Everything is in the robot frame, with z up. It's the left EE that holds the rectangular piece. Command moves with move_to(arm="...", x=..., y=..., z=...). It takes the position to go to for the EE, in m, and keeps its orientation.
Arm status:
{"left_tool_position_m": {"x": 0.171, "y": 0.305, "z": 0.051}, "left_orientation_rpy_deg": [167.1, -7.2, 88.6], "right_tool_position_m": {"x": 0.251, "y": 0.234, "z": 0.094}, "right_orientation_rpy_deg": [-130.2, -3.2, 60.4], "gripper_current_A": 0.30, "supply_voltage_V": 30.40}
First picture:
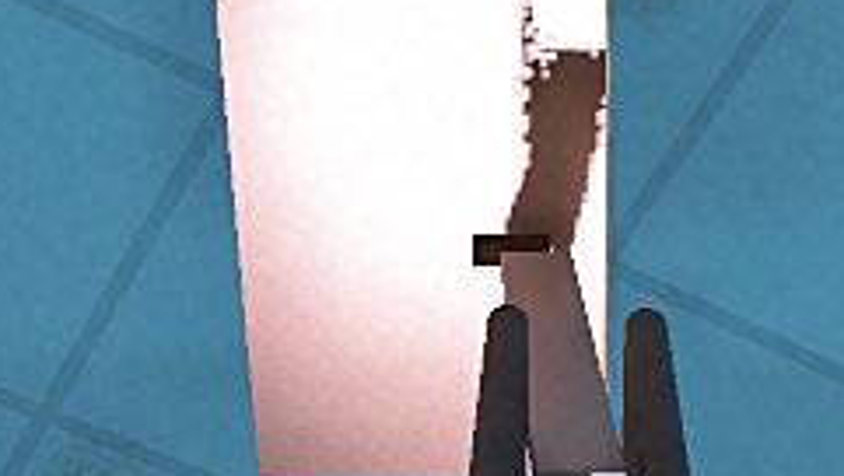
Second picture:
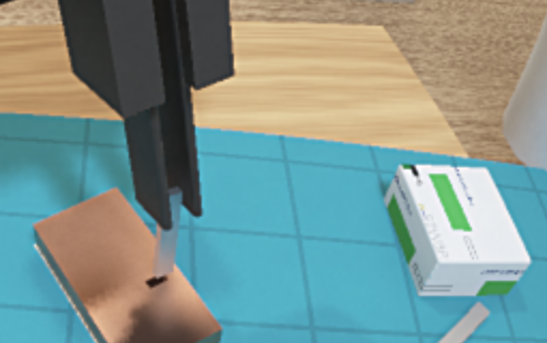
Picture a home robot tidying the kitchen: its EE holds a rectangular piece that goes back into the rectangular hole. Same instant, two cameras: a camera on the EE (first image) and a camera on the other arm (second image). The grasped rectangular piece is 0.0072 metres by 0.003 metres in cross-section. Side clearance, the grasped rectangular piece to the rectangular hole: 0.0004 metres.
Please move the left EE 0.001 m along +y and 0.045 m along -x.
move_to(arm="left", x=0.126, y=0.306, z=0.051)
